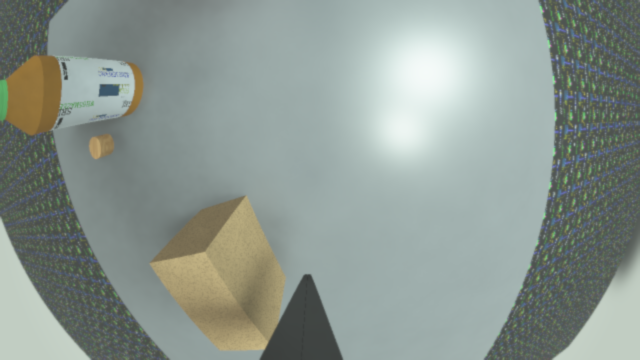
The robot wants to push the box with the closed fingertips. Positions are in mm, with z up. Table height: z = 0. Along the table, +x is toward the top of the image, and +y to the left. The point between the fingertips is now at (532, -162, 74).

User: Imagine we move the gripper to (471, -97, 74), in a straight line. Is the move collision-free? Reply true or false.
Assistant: false
